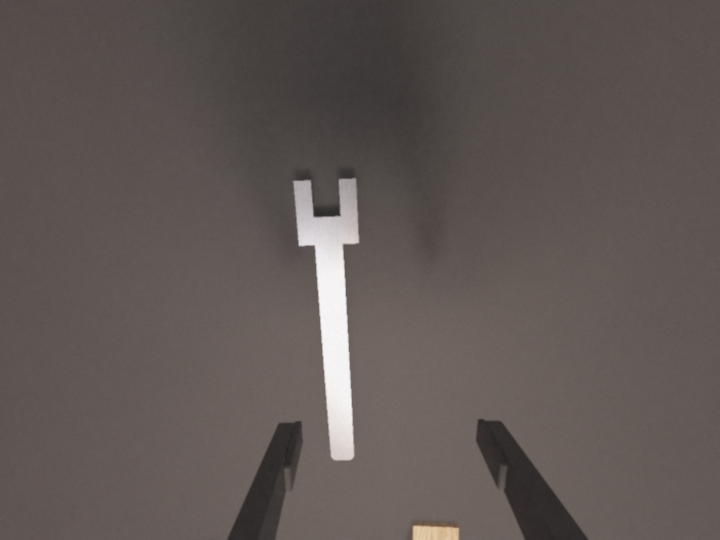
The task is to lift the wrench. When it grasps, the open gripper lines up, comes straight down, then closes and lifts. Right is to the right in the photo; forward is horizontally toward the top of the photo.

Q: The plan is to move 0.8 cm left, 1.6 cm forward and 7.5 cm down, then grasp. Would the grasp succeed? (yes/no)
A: yes

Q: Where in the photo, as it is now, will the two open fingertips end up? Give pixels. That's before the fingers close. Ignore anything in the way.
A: (308, 314) and (419, 312)

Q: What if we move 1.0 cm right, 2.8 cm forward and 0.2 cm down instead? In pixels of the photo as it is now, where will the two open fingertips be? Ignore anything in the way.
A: (327, 360) and (507, 358)

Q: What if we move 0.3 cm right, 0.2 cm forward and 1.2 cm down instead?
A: (314, 405) and (474, 403)

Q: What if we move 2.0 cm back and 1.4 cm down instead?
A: (309, 447) and (460, 445)

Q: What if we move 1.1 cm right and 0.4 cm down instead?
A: (333, 423) and (501, 421)

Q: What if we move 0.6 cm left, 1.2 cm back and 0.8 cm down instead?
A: (292, 443) and (452, 441)

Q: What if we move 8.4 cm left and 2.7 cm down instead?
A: (125, 387) and (268, 385)

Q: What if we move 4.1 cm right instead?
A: (413, 431) and (587, 429)
